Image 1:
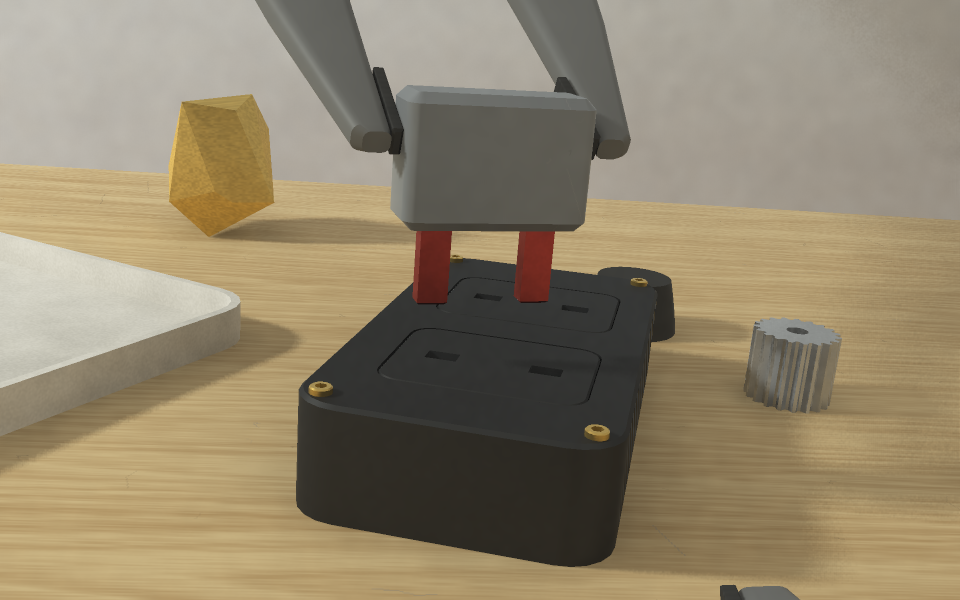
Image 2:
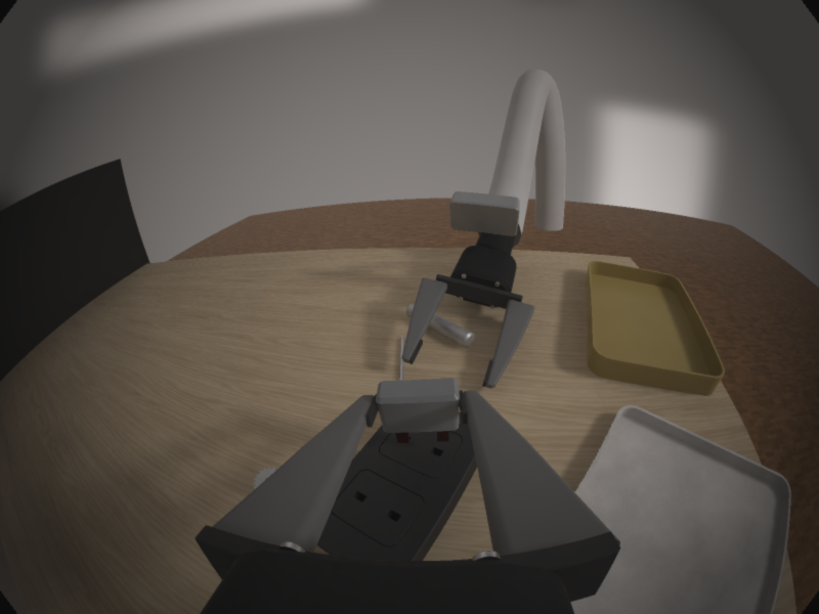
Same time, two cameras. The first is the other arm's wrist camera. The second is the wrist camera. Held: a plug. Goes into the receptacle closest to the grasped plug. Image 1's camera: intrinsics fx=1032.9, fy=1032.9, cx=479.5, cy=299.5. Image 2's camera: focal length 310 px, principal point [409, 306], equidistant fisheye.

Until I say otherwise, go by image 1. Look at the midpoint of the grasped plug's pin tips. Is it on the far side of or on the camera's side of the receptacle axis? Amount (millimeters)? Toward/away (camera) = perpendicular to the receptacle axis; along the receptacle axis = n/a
Far side, 3.6 mm

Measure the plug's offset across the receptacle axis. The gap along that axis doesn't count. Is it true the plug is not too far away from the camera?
No

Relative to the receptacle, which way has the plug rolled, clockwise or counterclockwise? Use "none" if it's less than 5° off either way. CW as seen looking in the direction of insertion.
Counterclockwise

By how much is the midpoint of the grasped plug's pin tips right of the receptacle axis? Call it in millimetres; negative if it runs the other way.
-3.7

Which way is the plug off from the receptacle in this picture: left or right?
left

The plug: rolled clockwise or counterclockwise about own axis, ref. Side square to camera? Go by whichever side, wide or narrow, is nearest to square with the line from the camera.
Counterclockwise
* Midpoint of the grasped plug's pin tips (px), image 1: [480, 301]
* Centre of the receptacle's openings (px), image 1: [493, 363]
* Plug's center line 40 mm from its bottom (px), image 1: [496, 107]
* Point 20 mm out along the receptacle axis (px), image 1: [501, 270]
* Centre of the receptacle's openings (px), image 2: [420, 444]
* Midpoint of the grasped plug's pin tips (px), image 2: [423, 440]
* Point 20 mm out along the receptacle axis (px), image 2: [418, 425]
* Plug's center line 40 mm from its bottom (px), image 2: [417, 392]
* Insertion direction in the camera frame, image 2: [0.10, 0.85, 0.51]
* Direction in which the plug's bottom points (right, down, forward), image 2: [0.10, 0.85, 0.51]
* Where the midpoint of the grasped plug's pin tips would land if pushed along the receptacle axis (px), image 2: [424, 451]
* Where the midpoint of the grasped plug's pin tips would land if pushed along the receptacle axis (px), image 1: [476, 356]

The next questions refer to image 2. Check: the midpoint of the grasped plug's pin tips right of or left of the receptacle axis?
Right

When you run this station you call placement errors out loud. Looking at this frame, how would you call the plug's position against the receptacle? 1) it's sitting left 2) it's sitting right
2

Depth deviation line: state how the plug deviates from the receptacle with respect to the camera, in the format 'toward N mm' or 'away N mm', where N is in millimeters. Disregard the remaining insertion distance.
toward 4.9 mm
